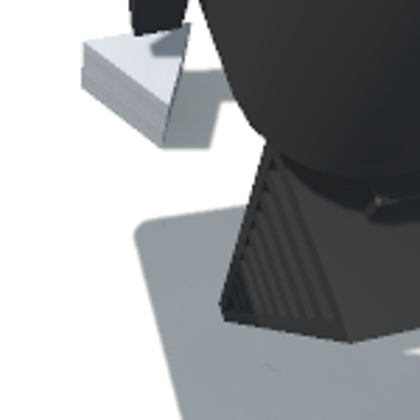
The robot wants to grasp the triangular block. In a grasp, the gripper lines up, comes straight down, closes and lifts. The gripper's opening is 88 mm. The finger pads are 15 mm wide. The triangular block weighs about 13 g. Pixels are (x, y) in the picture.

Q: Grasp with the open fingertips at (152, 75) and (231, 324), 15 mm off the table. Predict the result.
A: A finger hits the triangular block on the way in.
